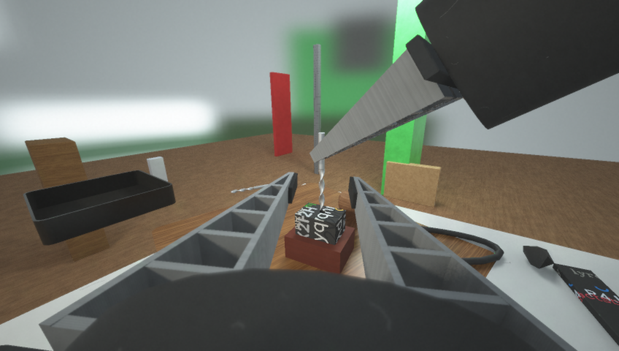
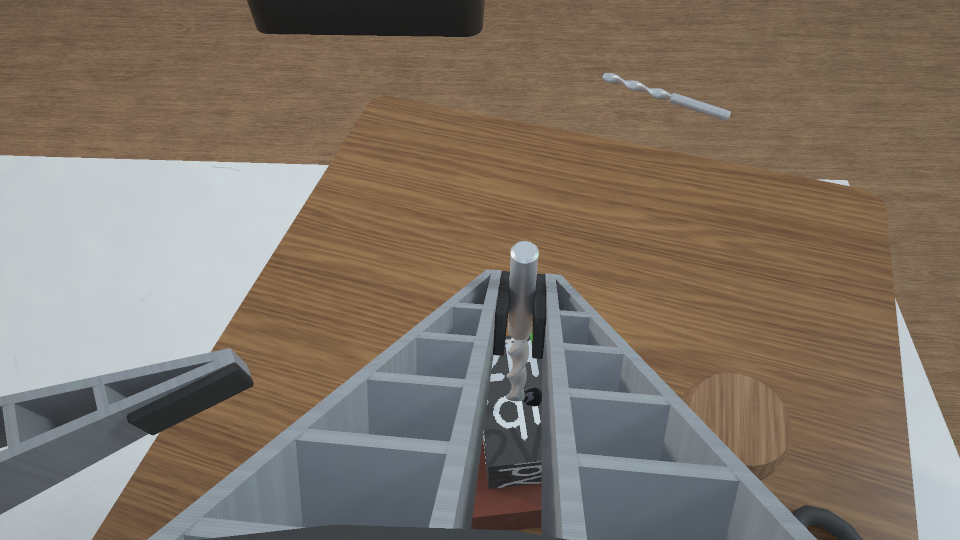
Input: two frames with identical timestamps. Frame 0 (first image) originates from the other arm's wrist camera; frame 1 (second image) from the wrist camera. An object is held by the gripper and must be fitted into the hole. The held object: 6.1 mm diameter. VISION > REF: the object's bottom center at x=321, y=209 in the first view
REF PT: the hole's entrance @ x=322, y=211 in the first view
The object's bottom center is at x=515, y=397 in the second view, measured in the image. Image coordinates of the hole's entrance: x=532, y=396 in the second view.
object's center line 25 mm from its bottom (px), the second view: x=517, y=361
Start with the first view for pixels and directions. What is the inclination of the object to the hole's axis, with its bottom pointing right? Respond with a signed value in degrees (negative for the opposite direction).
0
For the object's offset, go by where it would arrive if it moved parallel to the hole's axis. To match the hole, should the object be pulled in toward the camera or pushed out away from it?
Pushed out
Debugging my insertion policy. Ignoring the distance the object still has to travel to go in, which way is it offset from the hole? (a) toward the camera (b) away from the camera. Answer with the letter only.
a
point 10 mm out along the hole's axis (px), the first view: x=322, y=202
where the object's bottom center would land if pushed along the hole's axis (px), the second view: x=514, y=404
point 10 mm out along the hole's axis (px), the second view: x=534, y=383
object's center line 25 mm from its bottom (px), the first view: x=321, y=186
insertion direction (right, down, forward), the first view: [0.01, 0.95, 0.30]
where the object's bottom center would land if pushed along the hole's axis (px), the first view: x=321, y=214
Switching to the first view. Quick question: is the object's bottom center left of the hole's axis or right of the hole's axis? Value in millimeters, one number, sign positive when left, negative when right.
0.7
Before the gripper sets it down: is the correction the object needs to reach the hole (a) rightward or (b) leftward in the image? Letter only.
a
